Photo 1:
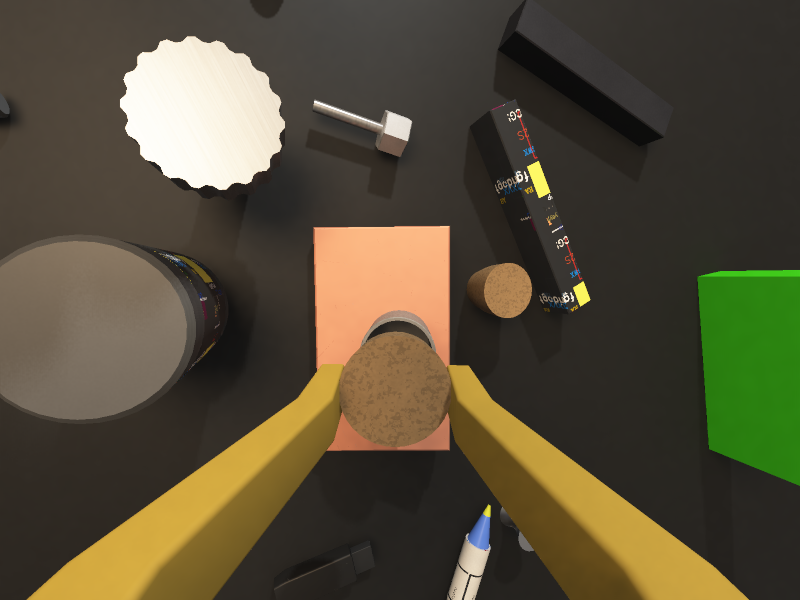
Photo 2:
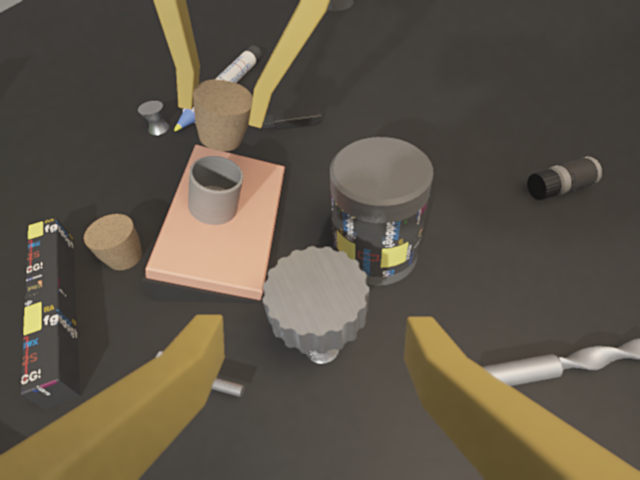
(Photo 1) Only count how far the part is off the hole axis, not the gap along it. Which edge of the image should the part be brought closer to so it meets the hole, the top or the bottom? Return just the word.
bottom
